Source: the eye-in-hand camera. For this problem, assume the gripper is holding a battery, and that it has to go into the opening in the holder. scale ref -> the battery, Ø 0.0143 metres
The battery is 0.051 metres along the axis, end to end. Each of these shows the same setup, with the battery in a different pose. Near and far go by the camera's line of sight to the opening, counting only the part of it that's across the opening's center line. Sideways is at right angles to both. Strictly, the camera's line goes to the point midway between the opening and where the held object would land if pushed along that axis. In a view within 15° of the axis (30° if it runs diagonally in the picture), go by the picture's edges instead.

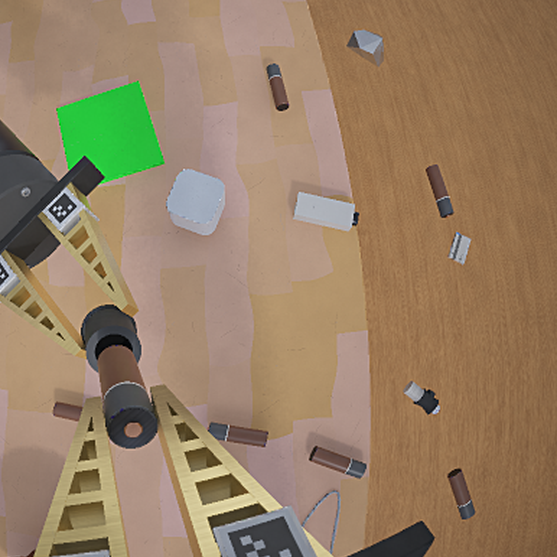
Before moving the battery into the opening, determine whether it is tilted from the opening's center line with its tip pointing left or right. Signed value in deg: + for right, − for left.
0

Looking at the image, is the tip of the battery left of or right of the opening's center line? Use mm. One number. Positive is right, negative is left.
0.0

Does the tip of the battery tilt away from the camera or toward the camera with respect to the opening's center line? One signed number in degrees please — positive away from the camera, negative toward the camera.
0

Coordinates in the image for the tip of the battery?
(116,362)

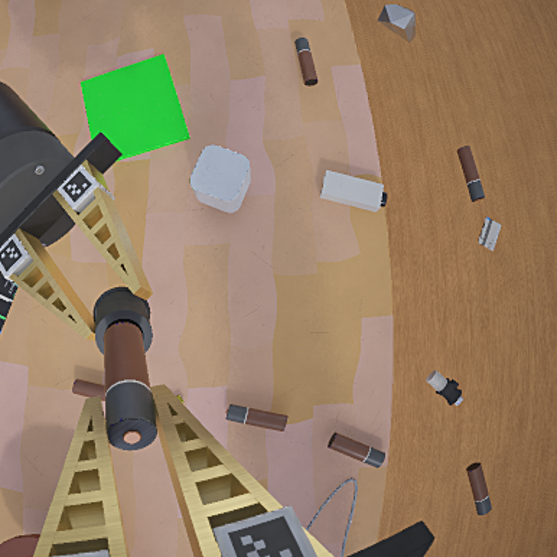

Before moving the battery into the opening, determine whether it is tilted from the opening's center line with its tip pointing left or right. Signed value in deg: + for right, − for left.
0

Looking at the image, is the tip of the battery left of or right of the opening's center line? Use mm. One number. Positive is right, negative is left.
-0.4

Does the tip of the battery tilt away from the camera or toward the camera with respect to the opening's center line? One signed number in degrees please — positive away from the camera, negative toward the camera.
-11

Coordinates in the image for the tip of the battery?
(122,338)

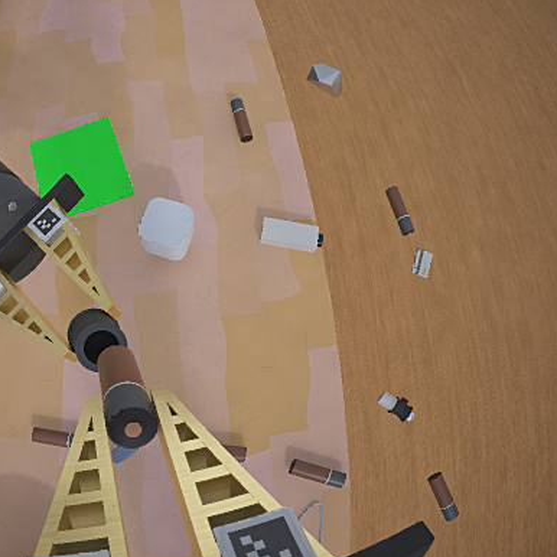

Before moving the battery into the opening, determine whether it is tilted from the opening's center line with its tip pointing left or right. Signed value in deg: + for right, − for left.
7

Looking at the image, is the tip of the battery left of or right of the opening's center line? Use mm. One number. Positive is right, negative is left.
2.0

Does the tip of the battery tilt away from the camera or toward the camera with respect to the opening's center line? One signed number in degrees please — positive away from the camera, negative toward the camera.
-3

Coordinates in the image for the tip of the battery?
(116,362)

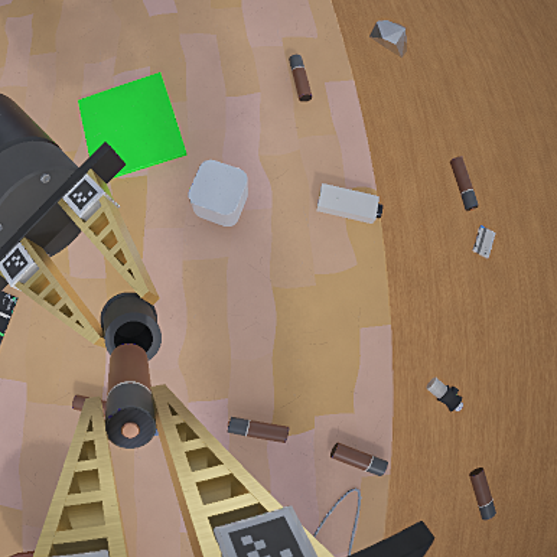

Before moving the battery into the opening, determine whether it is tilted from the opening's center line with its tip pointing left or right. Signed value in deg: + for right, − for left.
3

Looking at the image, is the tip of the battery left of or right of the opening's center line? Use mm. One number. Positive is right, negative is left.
-3.3

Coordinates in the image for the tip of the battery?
(128,360)

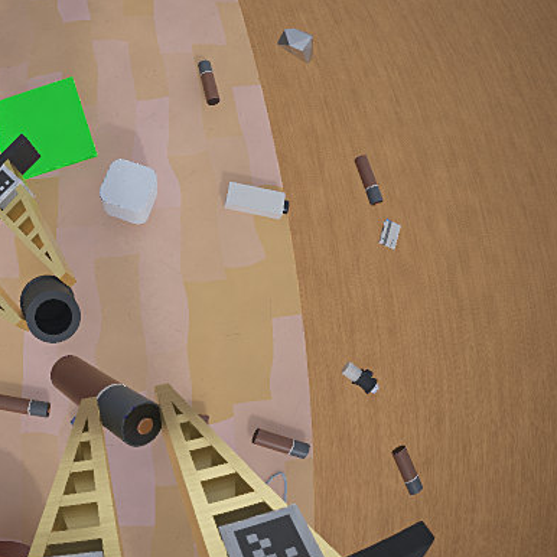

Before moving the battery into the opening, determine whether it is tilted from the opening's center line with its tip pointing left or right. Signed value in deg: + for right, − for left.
-16

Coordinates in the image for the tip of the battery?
(68,373)

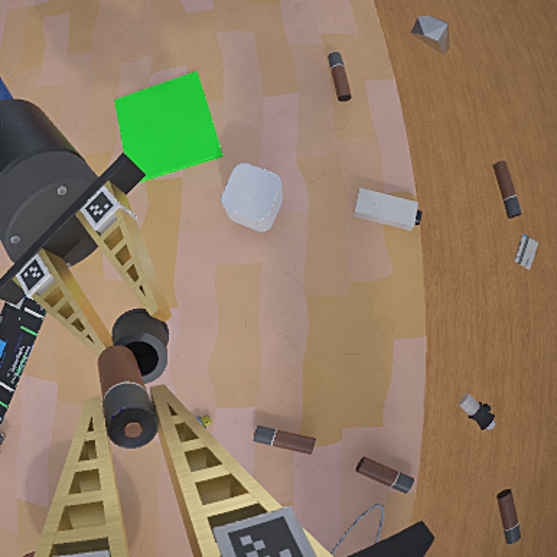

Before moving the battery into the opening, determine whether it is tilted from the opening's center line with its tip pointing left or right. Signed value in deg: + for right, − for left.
-9

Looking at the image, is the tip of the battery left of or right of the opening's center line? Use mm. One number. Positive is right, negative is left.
-8.2

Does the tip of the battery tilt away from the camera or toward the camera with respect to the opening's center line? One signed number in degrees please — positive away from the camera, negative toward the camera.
2

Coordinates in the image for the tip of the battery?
(116,362)

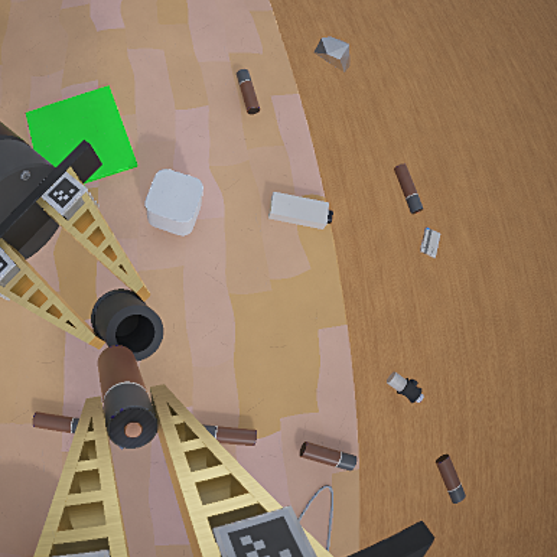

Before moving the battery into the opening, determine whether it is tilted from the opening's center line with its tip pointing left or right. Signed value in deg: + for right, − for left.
7

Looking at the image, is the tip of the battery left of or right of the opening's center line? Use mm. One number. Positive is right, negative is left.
-7.4

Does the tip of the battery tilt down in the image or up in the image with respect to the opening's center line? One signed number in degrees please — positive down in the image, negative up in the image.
-3

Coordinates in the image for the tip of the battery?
(116,362)

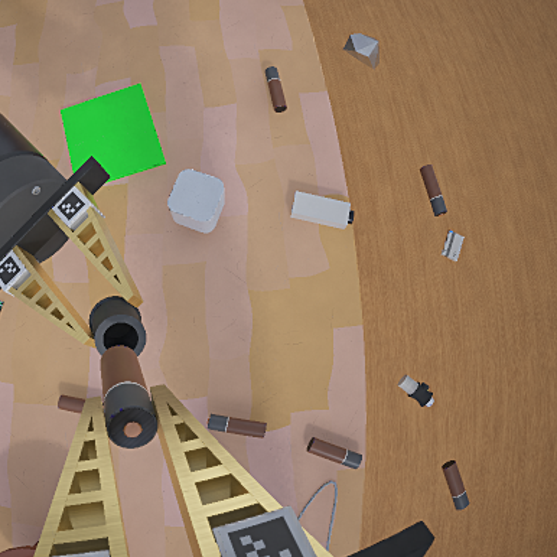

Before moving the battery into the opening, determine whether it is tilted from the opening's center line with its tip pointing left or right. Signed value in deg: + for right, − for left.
1

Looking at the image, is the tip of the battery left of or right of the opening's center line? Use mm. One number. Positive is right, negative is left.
-3.2

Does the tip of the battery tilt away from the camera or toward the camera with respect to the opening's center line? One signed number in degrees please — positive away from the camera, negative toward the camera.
1

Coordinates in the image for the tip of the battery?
(119,362)
